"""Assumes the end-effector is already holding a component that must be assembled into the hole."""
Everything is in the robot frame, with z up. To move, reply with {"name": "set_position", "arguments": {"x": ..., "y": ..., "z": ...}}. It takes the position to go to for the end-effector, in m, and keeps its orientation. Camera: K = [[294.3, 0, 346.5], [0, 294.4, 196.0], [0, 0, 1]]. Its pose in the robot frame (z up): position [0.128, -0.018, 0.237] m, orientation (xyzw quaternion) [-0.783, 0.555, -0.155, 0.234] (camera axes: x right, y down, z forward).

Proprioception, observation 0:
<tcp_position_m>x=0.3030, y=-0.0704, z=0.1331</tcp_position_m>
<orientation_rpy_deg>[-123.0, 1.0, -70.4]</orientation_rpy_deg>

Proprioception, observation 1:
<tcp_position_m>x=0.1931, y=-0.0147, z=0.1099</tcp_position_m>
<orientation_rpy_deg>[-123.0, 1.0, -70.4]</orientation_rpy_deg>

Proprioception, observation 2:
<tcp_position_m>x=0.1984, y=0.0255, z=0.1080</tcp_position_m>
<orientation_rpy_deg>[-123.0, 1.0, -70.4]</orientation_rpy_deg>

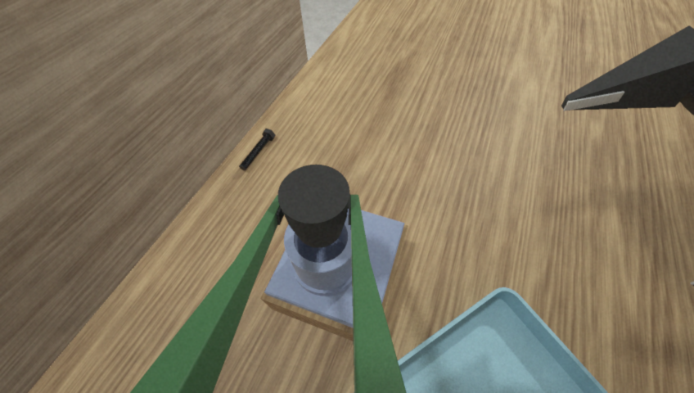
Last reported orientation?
[-123.0, 1.0, -70.4]
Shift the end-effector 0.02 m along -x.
{"name": "set_position", "arguments": {"x": 0.1784, "y": 0.0255, "z": 0.1080}}
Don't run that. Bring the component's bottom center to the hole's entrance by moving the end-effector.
{"name": "set_position", "arguments": {"x": 0.1970, "y": 0.0251, "z": 0.0989}}
